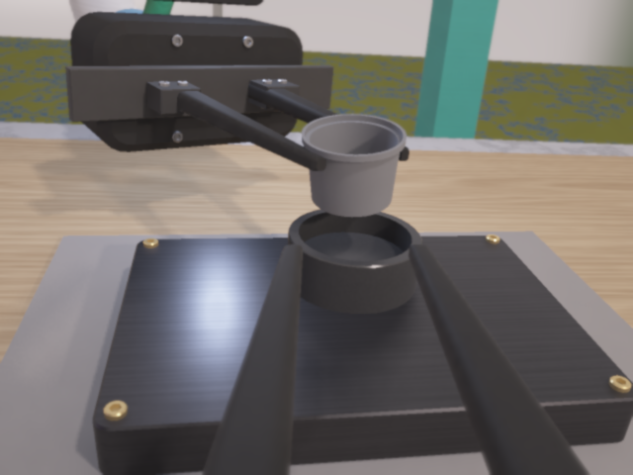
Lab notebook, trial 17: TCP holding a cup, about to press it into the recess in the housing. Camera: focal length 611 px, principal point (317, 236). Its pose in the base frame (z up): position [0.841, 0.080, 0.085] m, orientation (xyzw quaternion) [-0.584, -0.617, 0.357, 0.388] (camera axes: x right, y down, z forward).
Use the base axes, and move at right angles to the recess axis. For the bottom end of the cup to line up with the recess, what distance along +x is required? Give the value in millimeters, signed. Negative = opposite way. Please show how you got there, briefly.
Move right ≈ 2.5 mm, along [0.08, 1.00, 0.00]
Move to the far side ≈ -2.3 mm, along [-1.00, 0.08, 0.00]
x: 2.5 × 0.08 + -2.3 × -1.0 = 2.5 mm
So: +2.5
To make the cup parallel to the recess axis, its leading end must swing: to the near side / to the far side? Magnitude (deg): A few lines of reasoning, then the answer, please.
Leading end at (351, 196)
20 mm back along its center line: (353, 141)
If it were straight, that would be at (356, 139)
The difference has a component of 2.1 px to the near side
At about 0.93 px/mm, that's 2.1 / 0.93 = 2.3 mm
Its tail end leans asin(2.3 / 20) = 7° that way, so its leading end points to the far side
So: Near side, 7 degrees
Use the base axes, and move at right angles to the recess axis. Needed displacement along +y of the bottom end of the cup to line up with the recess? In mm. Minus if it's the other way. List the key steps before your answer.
Move right ≈ 2.5 mm, along [0.08, 1.00, 0.00]
Move to the far side ≈ -2.3 mm, along [-1.00, 0.08, 0.00]
y: 2.5 × 1.0 + -2.3 × 0.08 = 2.3 mm
So: +2.3
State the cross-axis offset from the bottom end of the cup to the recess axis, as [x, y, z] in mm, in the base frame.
[2.5, 2.3, 0.0]
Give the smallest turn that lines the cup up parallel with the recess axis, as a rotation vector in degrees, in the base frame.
[-3, -6, 0]
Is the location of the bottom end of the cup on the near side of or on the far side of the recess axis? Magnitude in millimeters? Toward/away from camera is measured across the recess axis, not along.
Far side, 2.3 mm
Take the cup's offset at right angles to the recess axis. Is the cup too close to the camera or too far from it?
Too far
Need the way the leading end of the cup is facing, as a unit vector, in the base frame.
[-0.11, 0.06, -0.99]
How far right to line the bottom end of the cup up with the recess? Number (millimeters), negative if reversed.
+2.5
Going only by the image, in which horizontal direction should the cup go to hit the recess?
Rightward
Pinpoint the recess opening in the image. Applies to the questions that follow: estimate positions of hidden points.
(355, 233)
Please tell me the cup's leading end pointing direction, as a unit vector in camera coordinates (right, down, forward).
[0.00, 0.84, 0.54]
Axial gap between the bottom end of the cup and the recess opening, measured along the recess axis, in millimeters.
12.8 mm
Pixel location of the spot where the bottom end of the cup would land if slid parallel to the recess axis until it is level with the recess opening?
(348, 230)
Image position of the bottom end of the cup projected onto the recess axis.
(358, 199)
